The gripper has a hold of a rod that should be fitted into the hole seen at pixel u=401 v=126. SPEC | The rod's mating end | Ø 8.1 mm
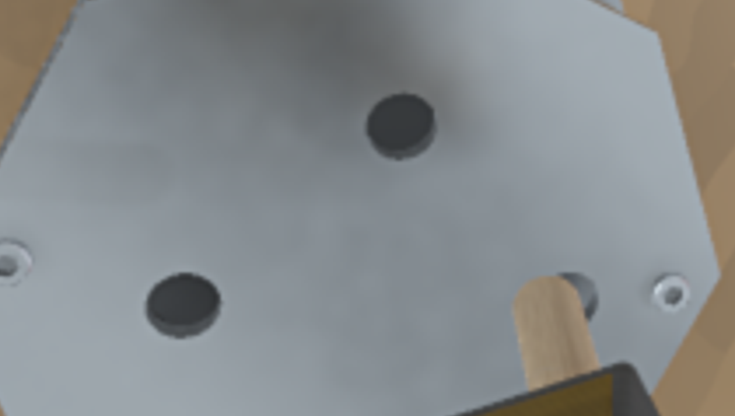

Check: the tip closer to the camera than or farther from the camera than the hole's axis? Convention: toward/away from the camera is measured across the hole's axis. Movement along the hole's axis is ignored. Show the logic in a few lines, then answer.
Tip at (546,306), hole at (401,126)
Gap along the axis ≈ 34.4 mm
Pushed straight in, it lands at (496,194)
Its miss has a component of 97.5 px farther from the camera
Scale that way ≈ 6.57 px/mm
Offset = 97.5 / 6.57 = 14.8 mm
Answer: Farther
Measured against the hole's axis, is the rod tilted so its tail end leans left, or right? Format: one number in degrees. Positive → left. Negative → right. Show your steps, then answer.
Tip at (546,306)
10 mm back along its center line: (556,347)
If it were straight, that would be at (564,347)
The difference has a component of 7.6 px left
At about 8.98 px/mm, that's 7.6 / 8.98 = 0.8 mm
Its tail end leans asin(0.8 / 10) = 5° that way, so its tip points right
Answer: 5
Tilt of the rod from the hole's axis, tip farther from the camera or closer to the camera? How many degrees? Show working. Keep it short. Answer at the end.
If it were straight, the rod would be seen about 30° from end-on
It's seen about 28° from end-on
Its tail end leans 30 - 28 = 2° closer to the camera, so its tip points farther from the camera
Answer: Farther, 2 degrees
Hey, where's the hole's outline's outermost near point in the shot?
(389,96)
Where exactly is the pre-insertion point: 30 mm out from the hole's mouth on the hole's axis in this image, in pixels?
(430,215)
